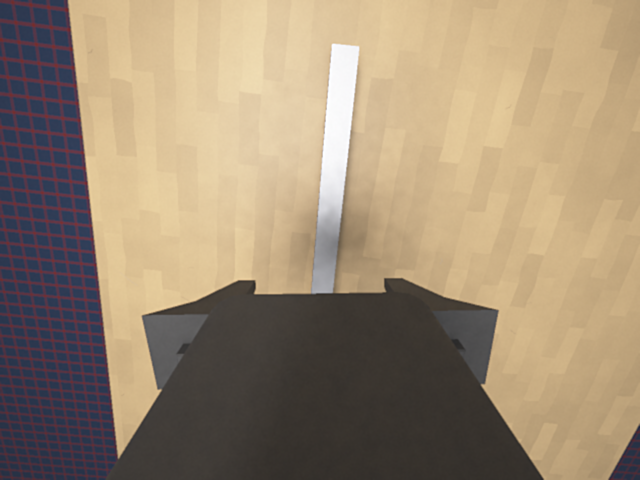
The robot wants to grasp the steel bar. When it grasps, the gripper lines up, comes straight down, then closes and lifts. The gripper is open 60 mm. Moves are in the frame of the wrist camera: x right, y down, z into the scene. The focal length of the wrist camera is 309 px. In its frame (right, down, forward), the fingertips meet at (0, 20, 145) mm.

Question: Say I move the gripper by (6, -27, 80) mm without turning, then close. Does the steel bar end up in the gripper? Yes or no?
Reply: Yes
